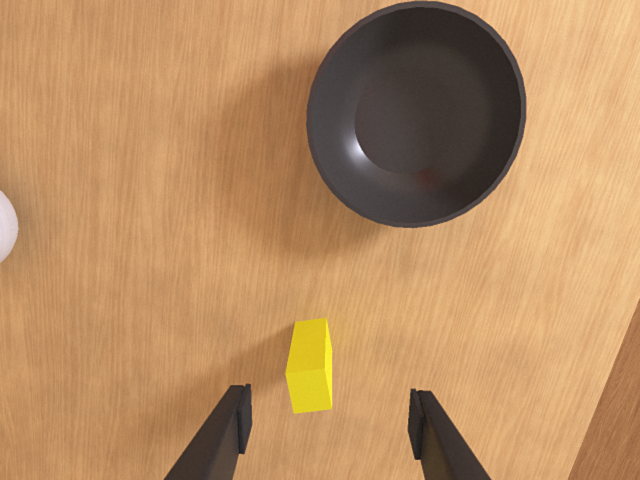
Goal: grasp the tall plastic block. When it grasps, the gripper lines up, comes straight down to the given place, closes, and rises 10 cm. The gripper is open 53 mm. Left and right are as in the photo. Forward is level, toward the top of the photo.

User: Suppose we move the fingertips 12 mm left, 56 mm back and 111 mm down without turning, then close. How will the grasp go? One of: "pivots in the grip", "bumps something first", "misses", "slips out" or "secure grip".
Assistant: secure grip

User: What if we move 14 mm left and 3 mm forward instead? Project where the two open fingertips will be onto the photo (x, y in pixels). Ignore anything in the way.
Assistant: (211, 396) and (368, 401)

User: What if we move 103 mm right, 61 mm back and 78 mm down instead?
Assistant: (469, 412) and (567, 415)

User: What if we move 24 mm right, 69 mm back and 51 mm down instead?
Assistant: (325, 459) and (432, 463)
